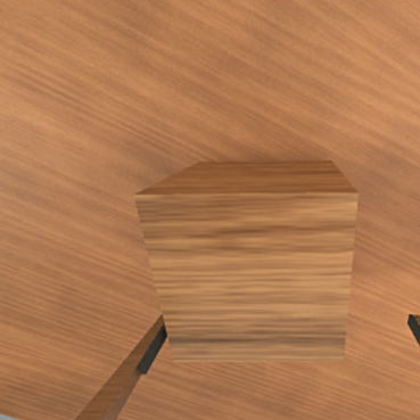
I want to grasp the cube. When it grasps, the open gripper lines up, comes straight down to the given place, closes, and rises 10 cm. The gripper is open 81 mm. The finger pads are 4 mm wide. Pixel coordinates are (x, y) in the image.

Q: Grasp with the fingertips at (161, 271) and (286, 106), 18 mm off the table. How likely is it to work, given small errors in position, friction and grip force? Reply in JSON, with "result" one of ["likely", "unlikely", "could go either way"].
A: {"result": "unlikely"}
